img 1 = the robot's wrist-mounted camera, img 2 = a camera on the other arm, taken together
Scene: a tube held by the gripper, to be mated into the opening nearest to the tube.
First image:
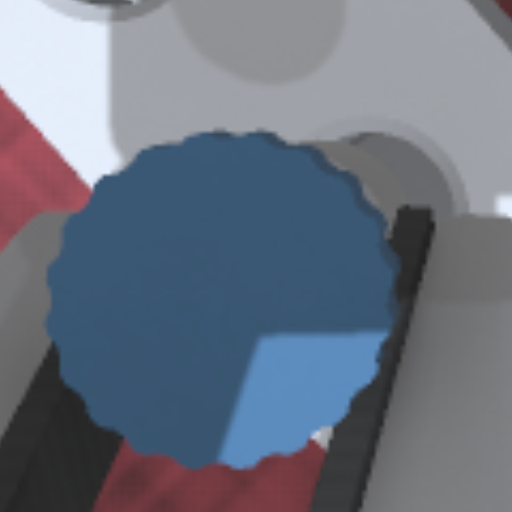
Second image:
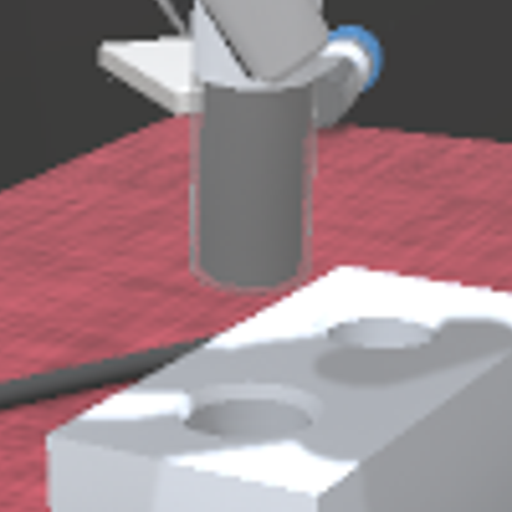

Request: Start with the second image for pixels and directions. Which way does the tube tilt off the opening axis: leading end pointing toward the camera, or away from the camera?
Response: away
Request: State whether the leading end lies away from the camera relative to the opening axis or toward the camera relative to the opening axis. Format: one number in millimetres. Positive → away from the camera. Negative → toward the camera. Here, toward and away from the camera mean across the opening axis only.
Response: 1
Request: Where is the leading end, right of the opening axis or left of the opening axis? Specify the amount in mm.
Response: 0 mm
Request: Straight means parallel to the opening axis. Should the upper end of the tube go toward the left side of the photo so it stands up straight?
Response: Yes
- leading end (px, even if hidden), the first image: [321, 227]
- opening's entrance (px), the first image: [367, 217]
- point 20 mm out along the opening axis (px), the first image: [326, 235]
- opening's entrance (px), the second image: [248, 409]
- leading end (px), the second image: [249, 274]
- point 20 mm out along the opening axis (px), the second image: [246, 261]
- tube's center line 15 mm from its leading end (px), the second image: [252, 163]
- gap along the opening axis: 18 mm
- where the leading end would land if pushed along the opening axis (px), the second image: [250, 406]
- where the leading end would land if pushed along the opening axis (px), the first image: [358, 211]
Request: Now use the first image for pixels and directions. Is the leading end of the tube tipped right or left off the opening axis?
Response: left
